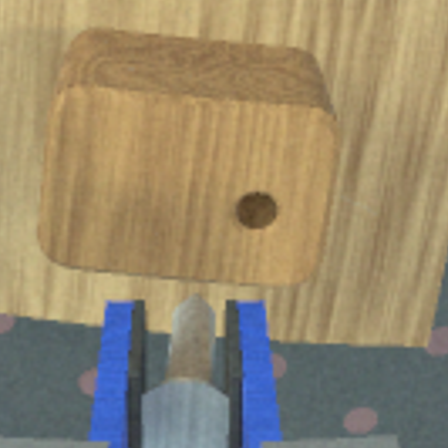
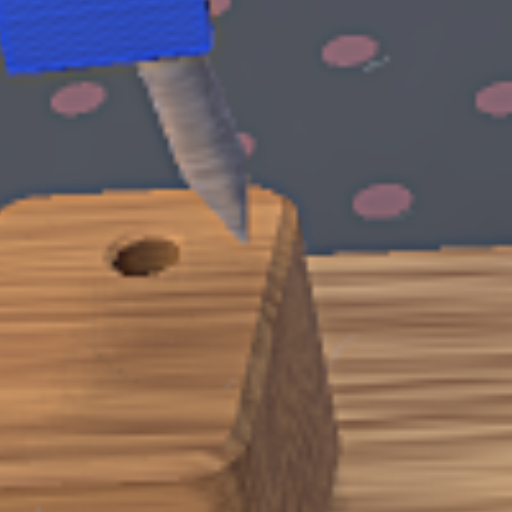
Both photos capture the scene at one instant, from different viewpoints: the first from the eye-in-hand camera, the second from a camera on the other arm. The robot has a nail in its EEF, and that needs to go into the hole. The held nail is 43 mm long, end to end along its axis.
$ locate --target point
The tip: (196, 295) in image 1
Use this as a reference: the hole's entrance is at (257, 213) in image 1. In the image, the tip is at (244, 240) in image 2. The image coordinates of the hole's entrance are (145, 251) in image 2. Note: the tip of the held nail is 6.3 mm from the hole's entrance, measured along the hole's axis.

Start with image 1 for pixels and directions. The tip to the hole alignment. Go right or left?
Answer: Right

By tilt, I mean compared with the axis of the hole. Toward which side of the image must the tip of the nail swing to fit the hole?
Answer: Left

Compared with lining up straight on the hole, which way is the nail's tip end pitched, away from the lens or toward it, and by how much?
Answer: Away from the lens, 8°

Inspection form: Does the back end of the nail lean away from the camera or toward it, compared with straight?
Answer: The back end leans 8° toward the camera.

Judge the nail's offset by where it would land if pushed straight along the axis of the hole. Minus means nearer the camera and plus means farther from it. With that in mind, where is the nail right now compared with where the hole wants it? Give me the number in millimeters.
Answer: +10.1 mm

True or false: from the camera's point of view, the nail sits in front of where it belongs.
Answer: False

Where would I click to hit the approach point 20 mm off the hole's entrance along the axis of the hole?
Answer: (265, 277)

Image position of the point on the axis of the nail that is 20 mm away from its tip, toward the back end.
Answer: (191, 349)

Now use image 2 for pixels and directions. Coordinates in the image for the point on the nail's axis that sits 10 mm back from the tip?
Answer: (210, 155)

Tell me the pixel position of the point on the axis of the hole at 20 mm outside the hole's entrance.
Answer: (106, 74)

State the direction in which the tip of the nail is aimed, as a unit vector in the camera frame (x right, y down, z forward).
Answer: [0.23, 0.75, 0.61]

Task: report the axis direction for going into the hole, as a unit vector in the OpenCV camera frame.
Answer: [0.09, 0.80, 0.59]

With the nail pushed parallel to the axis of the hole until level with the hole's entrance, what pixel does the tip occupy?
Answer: (255, 295)

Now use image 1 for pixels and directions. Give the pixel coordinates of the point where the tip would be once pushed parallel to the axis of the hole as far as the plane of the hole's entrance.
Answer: (195, 275)

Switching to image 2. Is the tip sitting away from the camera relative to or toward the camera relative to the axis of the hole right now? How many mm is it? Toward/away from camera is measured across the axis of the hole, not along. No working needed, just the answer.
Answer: 10.7 mm toward
